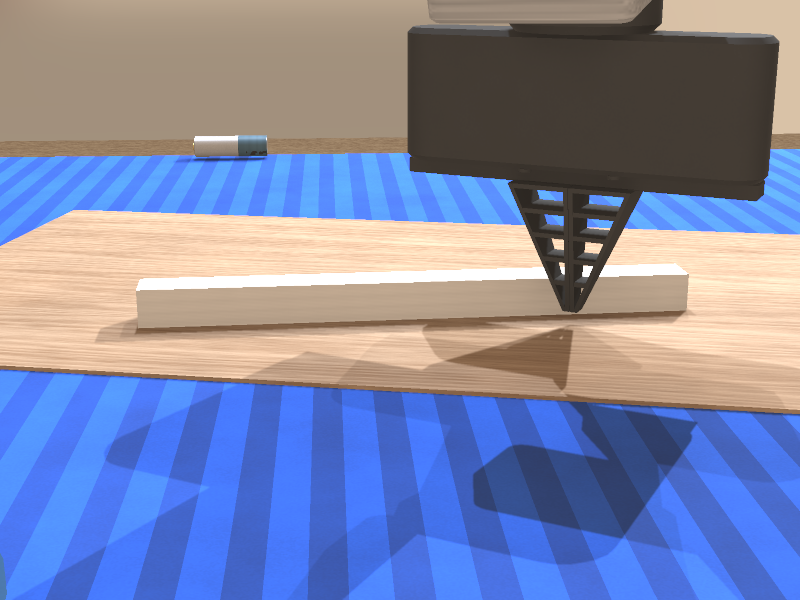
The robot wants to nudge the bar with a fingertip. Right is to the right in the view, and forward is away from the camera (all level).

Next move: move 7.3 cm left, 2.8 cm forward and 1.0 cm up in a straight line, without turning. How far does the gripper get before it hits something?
About 1.9 cm
